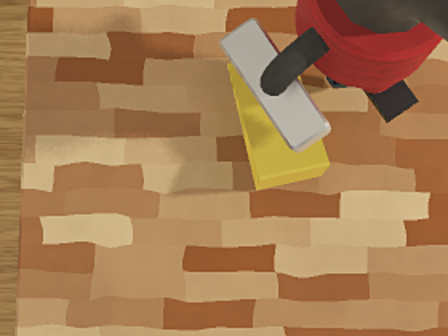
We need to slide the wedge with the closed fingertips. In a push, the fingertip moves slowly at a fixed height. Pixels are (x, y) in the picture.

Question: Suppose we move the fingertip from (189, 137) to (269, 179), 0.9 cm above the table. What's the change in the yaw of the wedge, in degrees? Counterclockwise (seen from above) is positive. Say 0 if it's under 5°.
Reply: 22
